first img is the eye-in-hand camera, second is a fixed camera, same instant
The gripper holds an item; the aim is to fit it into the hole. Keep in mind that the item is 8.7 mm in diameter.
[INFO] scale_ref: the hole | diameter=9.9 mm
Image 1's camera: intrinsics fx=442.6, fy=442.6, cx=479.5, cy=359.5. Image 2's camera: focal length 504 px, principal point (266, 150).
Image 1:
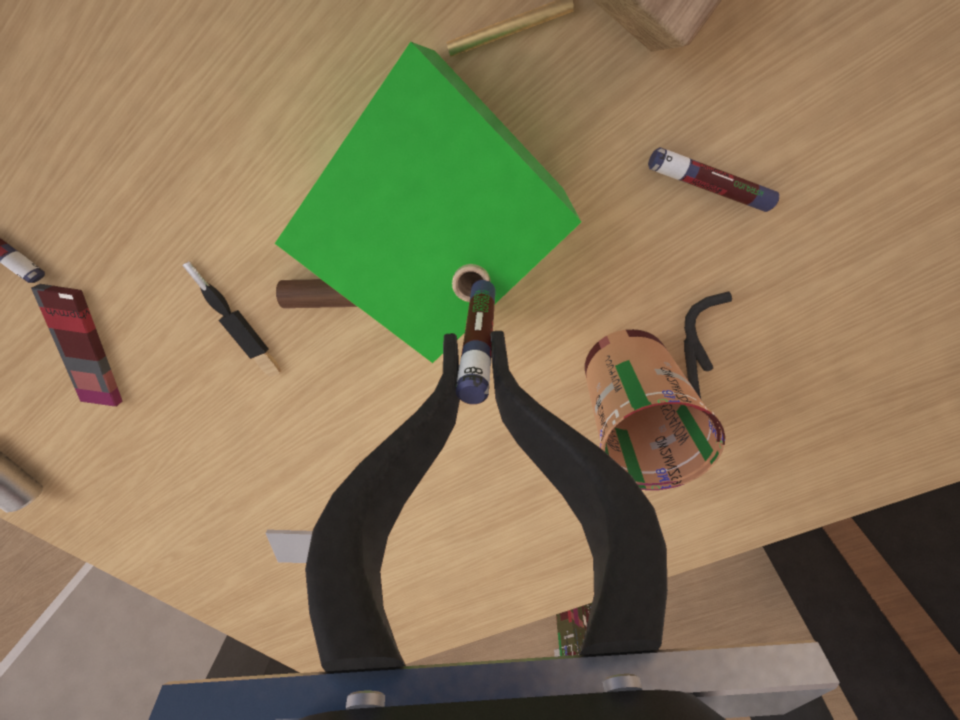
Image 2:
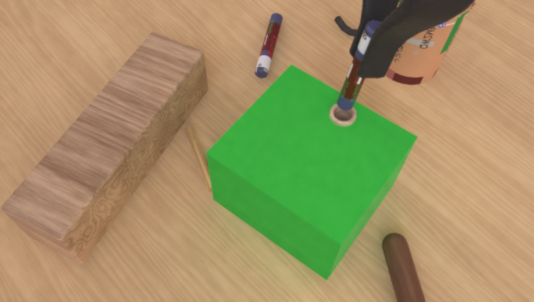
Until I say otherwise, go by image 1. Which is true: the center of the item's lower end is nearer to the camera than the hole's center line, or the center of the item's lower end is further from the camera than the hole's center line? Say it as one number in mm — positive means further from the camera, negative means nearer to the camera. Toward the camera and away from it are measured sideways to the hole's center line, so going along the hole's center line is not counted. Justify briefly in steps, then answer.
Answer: Image 1: tip at (483, 289), hole at (471, 285)
Image 2: tip at (344, 104), hole at (343, 112)
Let g be the gap along the axis, d the offset away from image 1's camera, and s the offset to the right in image 1
s ≈ 4.6 mm
In image 1 it looks 0.8 mm out along the axis: 0.4 g + 0.92 d - 0.03 s = 0.8
In image 2 it looks 4.0 mm out along the axis: 0.6 g + 0.21 d + 0.77 s = 4.0
Solving: g = 0.5 mm, d = 0.8 mm
Final answer: 0.8
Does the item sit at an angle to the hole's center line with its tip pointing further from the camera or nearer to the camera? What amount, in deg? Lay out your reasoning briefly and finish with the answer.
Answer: Tip at (483, 289)
50 mm back along its center line: (473, 378)
If it were straight, that would be at (476, 365)
The difference has a component of 13.3 px further from the camera
At about 3.07 px/mm, that's 13.3 / 3.07 = 4.3 mm
Its back end leans asin(4.3 / 50) = 5° that way, so its tip points nearer to the camera
Final answer: 5 deg nearer
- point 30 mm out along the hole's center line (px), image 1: (465, 324)
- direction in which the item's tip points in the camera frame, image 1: [0.06, -0.61, 0.79]
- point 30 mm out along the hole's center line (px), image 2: (353, 74)
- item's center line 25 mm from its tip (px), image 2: (357, 74)
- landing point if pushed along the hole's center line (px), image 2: (344, 105)
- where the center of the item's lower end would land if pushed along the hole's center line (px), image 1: (483, 289)
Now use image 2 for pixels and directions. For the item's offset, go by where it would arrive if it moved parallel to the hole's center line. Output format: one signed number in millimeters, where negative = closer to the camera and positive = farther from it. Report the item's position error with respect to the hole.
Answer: 4.7
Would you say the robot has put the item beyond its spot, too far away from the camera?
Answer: Yes
